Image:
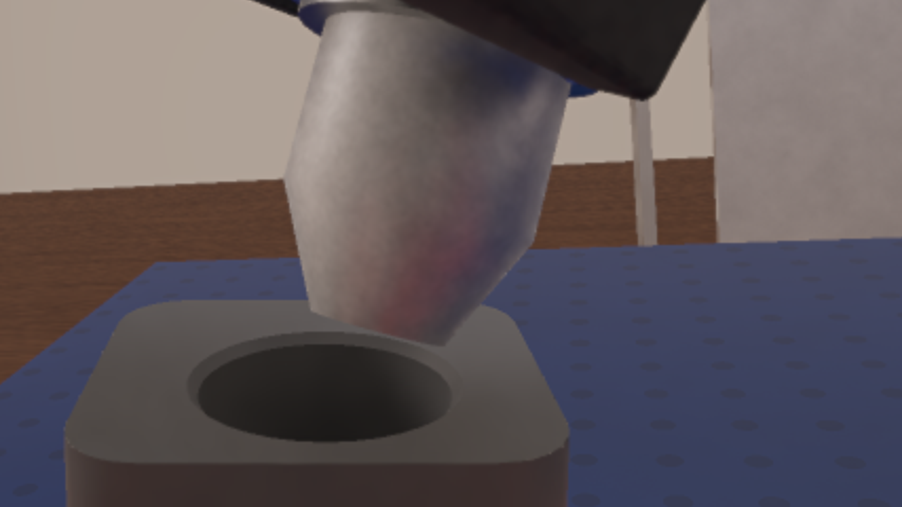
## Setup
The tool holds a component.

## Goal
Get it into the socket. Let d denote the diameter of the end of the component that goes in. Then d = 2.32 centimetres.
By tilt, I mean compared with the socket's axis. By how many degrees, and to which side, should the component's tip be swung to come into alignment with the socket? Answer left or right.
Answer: 14.3 degrees, right
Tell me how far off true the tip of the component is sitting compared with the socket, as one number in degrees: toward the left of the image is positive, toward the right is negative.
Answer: 14.3°
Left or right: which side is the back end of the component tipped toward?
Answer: Right
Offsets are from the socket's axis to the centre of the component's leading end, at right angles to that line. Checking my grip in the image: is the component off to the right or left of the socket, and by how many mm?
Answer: Right, 4.7 mm
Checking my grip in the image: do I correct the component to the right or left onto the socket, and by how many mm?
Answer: Left, 4.7 mm
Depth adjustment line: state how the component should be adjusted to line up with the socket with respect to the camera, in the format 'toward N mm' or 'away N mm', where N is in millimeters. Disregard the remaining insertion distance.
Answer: away 2.5 mm
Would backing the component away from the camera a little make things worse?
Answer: No
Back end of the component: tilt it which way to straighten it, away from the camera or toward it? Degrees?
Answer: Toward the camera, 16.7°
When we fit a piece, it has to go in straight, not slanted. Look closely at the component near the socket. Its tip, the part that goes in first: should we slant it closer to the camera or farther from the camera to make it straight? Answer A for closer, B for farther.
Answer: B
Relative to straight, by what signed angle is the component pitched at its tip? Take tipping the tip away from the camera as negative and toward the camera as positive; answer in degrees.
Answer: +16.7°
